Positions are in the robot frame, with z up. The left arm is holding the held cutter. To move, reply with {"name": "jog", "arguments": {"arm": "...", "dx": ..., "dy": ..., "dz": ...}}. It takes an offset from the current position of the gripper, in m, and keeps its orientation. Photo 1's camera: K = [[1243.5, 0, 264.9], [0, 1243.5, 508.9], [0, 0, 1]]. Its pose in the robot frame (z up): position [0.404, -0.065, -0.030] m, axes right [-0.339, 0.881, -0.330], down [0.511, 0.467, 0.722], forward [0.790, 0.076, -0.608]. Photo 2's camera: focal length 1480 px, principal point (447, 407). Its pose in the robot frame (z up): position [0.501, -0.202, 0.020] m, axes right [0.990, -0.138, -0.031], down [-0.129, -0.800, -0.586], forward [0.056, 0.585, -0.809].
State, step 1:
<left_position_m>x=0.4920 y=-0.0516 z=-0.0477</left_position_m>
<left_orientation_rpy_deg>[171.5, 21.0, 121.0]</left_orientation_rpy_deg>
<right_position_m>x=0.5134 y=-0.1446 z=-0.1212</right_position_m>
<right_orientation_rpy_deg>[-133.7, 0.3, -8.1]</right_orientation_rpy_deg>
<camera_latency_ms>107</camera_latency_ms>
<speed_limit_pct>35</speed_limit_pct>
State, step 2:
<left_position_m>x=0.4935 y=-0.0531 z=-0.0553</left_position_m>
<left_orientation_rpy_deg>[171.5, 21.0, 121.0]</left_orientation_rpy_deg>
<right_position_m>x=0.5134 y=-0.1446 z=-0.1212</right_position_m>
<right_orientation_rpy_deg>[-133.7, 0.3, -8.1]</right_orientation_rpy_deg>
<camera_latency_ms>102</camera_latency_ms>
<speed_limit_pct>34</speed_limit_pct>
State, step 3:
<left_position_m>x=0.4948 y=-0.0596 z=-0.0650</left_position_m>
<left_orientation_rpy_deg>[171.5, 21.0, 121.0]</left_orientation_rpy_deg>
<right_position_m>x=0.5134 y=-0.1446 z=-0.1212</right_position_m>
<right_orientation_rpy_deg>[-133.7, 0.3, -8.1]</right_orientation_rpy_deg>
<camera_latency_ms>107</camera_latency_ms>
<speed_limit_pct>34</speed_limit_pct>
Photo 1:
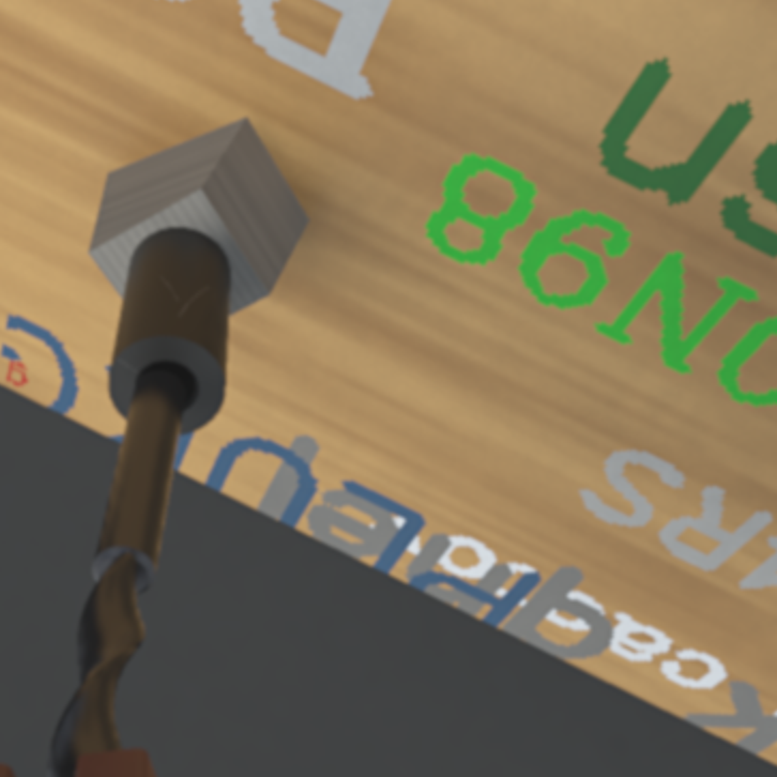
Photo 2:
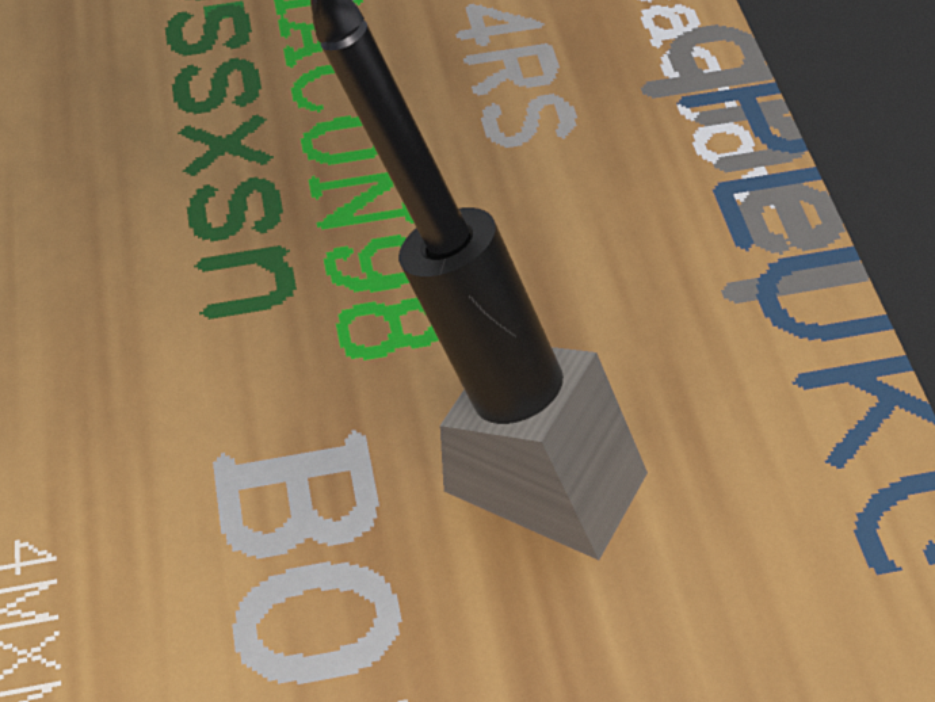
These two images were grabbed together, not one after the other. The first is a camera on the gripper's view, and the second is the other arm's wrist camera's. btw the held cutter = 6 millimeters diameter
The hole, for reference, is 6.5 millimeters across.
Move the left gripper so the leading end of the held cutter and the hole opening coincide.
{"name": "jog", "arguments": {"arm": "left", "dx": -0.0003, "dy": 0.0005, "dz": -0.0005}}
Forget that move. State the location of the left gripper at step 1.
x=0.4920 y=-0.0516 z=-0.0477
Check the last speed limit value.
34%
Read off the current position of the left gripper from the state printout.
x=0.4948 y=-0.0596 z=-0.0650
